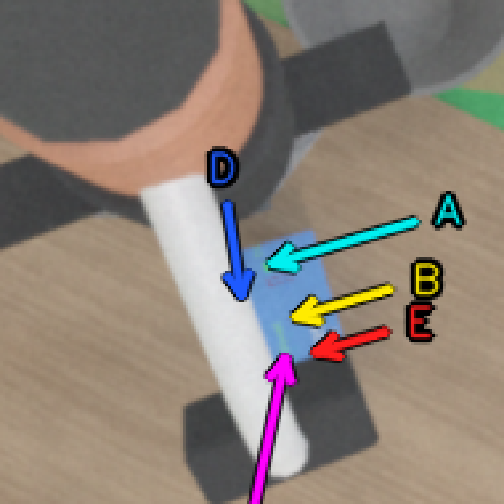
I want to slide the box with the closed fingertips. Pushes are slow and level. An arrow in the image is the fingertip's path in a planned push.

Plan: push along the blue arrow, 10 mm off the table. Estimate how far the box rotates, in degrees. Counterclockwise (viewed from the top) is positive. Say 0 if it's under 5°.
19
